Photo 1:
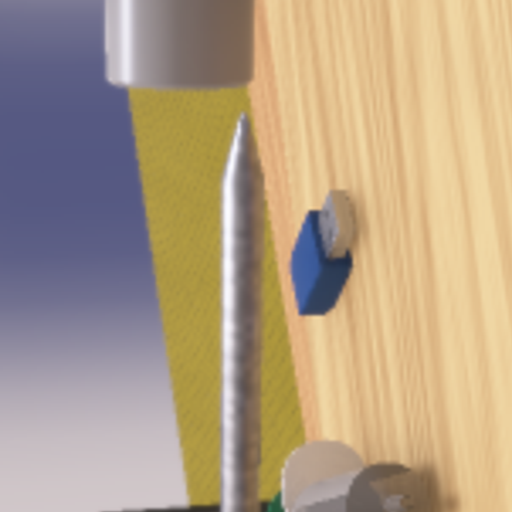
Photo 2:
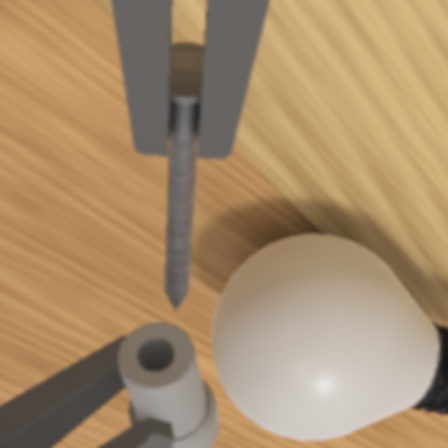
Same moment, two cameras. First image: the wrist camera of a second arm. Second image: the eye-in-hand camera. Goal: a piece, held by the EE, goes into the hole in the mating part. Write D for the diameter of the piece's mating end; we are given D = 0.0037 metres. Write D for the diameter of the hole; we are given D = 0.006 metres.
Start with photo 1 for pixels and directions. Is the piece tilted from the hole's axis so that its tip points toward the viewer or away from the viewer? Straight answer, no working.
Toward
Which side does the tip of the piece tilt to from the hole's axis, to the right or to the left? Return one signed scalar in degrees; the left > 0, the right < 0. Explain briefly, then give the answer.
Tip at (244, 113)
30 mm back along its center line: (240, 435)
If it were straight, that would be at (239, 452)
The difference has a component of 2.4 px to the right
At about 10.82 px/mm, that's 2.4 / 10.82 = 0.2 mm
Its back end leans asin(0.2 / 30) = 0° that way
Final answer: 0
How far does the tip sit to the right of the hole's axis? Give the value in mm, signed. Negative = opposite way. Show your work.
Tip at (244, 113), hole at (180, 83)
Gap along the axis ≈ 2.8 mm
Pushed straight in, it lands at (244, 79)
Its miss has a component of 64.7 px to the right
Scale that way ≈ 11.96 px/mm
Offset = 64.7 / 11.96 = 5.4 mm
Final answer: 5.4
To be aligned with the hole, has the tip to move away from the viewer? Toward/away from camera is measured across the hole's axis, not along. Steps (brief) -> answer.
Photo 1: tip at (244, 113), hole at (180, 83)
Photo 2: tip at (175, 309), hole at (155, 355)
Let g be the gap along the axis, d the offset away from photo 1's camera, and s the offset to the right in photo 1
s ≈ 5.4 mm
In photo 1 it looks 2.4 mm out along the axis: 1.0 g - 0.08 d = 2.4
In photo 2 it looks 5.0 mm across the axis (right is positive): 1.0 d + 0.06 s = 5.0
Solving: g = 2.8 mm, d = 4.7 mm
Final answer: No
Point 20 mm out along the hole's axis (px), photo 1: (179, 323)
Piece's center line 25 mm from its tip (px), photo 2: (180, 208)
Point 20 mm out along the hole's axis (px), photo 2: (135, 287)
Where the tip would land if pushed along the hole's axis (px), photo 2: (177, 318)
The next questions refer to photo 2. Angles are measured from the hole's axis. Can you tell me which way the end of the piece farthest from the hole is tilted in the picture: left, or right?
Right
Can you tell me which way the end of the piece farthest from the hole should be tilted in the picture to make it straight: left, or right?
Left
